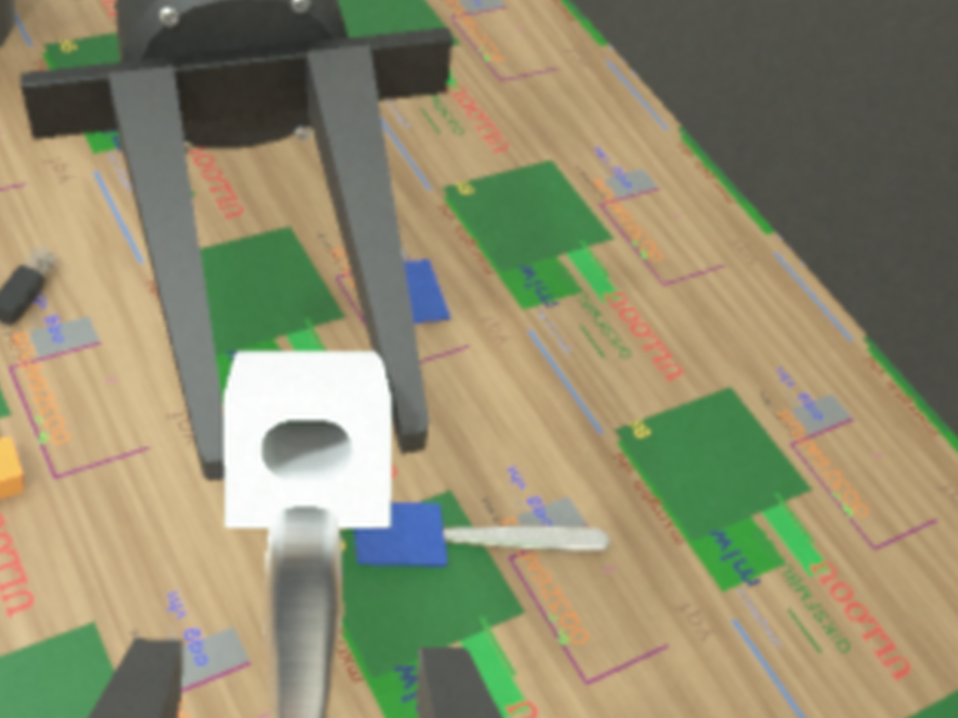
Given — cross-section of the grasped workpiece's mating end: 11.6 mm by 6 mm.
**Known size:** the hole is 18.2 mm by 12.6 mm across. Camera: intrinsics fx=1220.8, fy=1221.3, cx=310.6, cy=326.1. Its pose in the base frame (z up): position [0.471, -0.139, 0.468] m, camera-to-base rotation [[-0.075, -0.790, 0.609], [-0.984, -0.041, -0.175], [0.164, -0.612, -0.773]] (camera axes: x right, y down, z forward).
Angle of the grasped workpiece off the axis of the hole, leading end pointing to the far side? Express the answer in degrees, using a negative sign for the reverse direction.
0
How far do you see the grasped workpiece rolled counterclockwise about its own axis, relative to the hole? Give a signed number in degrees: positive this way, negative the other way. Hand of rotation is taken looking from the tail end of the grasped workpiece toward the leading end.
0
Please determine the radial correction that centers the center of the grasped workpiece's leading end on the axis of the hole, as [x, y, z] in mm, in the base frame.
[1.6, 0.1, 2.0]
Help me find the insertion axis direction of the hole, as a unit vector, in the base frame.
[0.76, -0.17, -0.63]
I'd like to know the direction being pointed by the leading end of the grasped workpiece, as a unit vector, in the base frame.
[0.76, -0.17, -0.63]
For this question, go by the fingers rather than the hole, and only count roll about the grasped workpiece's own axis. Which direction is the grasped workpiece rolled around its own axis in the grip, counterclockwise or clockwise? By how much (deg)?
Counterclockwise, 2 degrees
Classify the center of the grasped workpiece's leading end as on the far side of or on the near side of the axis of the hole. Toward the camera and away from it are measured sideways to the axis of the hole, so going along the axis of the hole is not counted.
Far side
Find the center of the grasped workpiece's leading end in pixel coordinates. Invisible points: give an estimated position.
(304, 515)
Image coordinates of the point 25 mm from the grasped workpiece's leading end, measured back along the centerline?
(303, 574)
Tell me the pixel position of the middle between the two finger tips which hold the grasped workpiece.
(300, 668)
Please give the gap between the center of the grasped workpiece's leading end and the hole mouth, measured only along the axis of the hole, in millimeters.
28.8 mm
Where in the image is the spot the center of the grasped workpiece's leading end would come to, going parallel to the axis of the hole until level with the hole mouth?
(306, 462)
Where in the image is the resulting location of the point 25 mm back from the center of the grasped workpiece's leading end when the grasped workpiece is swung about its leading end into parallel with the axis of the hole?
(303, 574)
